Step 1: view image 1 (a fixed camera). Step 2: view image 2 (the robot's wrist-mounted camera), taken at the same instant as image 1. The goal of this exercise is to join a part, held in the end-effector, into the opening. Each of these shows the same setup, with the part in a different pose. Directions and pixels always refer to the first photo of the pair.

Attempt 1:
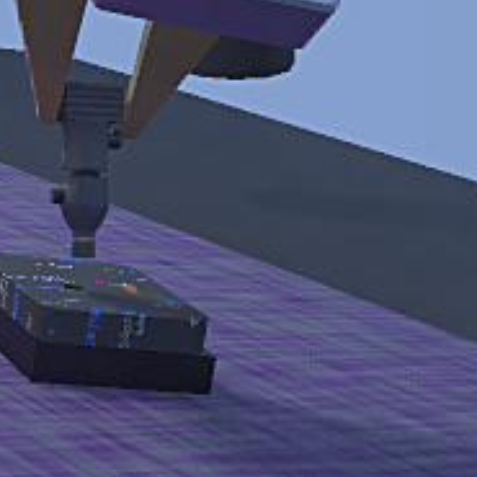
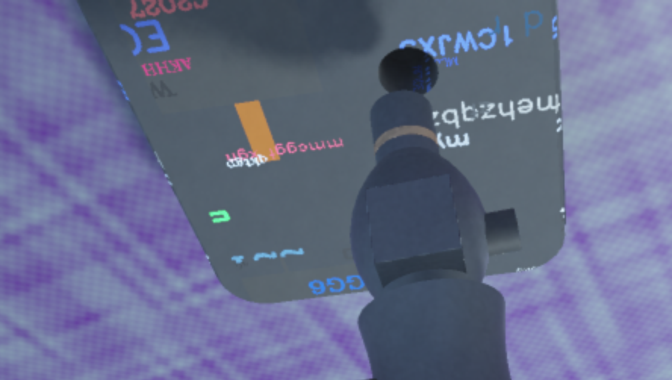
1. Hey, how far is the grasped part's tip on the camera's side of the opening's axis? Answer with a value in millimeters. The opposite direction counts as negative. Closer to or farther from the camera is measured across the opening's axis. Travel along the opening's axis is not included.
2.1
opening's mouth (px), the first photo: [72, 287]
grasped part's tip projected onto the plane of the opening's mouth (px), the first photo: [78, 289]

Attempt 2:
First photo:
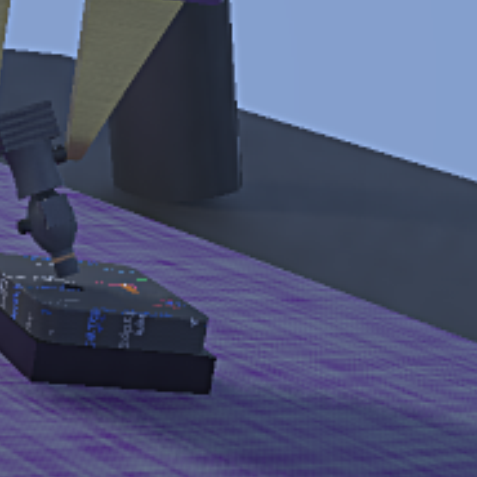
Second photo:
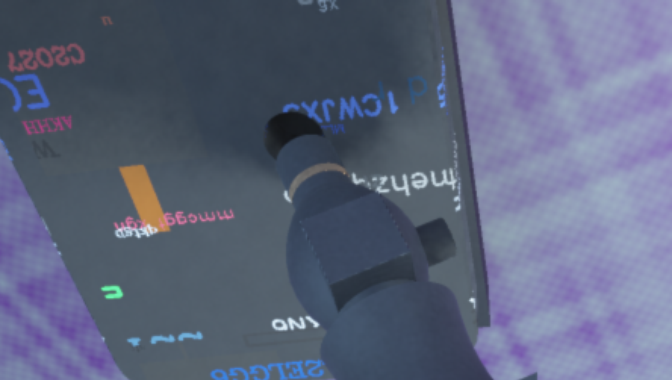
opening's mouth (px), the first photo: [72, 287]
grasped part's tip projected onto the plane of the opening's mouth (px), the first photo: [67, 286]

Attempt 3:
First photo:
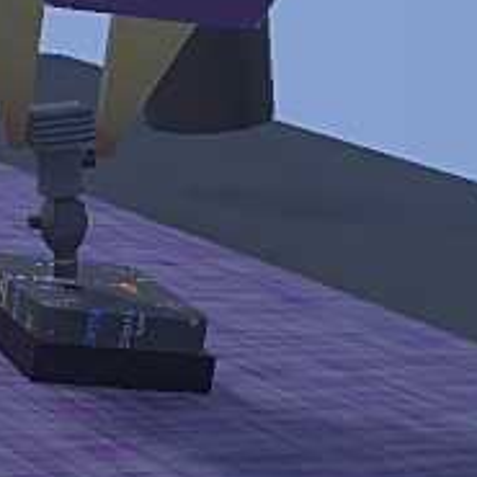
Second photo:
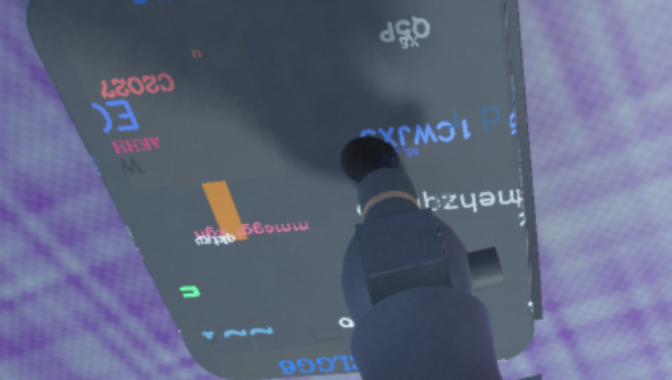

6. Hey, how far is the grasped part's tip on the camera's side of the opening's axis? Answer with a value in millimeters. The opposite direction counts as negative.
-2.1
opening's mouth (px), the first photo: [72, 287]
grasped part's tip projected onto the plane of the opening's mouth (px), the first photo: [64, 284]
